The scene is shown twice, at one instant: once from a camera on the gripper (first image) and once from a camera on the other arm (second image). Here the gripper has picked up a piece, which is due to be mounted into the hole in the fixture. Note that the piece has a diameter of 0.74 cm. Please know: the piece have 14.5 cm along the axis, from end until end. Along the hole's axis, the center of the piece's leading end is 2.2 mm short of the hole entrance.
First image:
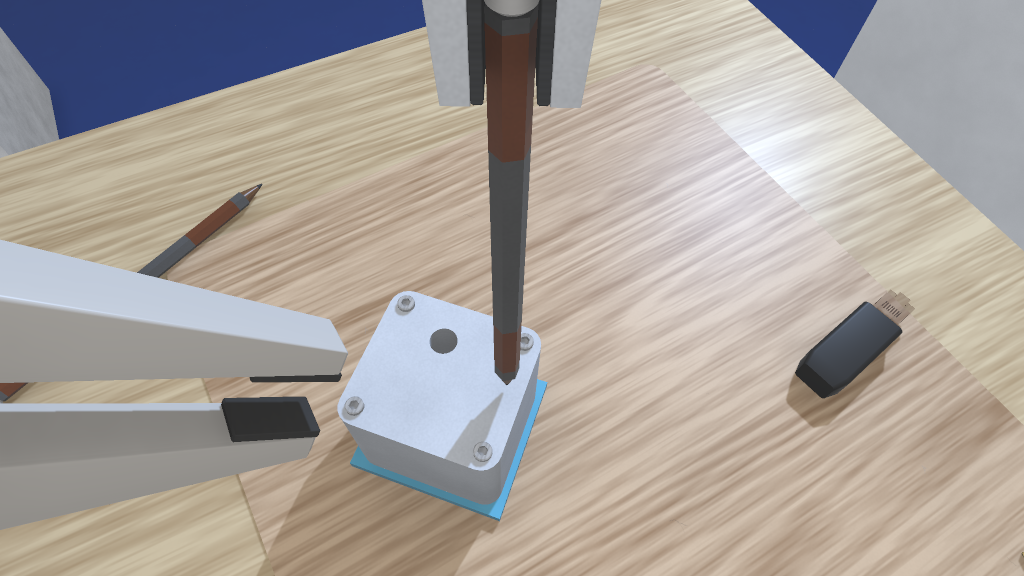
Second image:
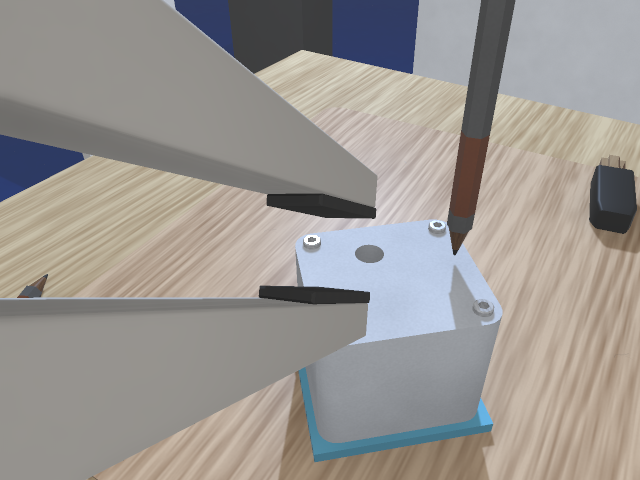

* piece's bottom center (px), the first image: (506, 384)
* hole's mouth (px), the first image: (443, 341)
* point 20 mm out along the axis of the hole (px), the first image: (438, 311)
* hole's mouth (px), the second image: (369, 253)
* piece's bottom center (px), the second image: (454, 254)
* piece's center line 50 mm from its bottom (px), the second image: (481, 98)
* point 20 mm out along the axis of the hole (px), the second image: (372, 200)
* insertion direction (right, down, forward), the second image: [0.01, 0.79, 0.61]
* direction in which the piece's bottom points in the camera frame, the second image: [0.01, 0.79, 0.61]
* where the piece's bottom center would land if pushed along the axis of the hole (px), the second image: (453, 260)
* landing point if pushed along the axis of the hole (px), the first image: (506, 386)

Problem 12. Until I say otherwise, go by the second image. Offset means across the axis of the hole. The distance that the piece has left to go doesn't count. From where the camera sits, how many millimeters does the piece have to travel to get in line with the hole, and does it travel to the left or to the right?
25.7 mm, to the left
